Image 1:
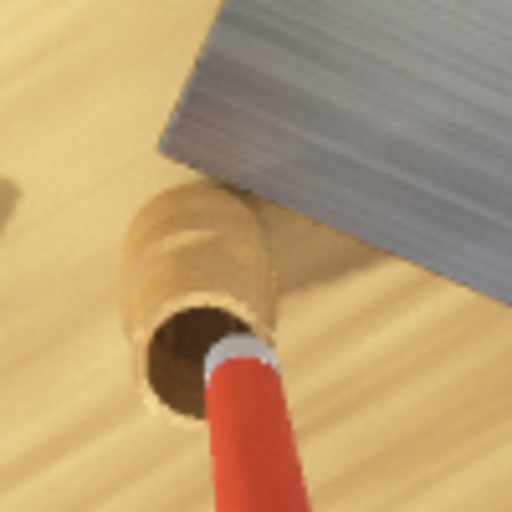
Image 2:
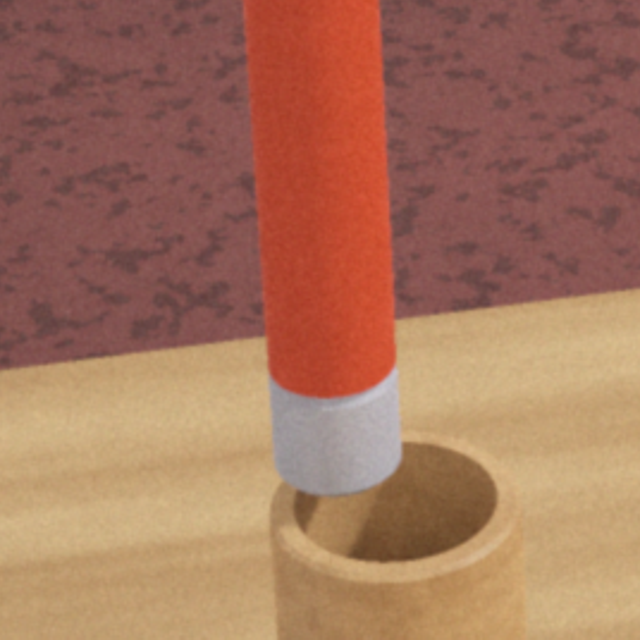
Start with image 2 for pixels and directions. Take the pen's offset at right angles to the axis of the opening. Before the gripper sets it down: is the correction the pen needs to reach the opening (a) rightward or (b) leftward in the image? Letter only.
a
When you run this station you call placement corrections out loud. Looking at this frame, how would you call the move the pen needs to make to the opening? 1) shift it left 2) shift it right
2
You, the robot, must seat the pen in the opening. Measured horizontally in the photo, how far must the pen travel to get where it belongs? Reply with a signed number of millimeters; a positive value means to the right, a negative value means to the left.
+4.0 mm
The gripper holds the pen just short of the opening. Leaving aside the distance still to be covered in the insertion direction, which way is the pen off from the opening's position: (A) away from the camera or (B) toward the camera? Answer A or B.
A
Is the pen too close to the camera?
No.
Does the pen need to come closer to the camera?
Yes.
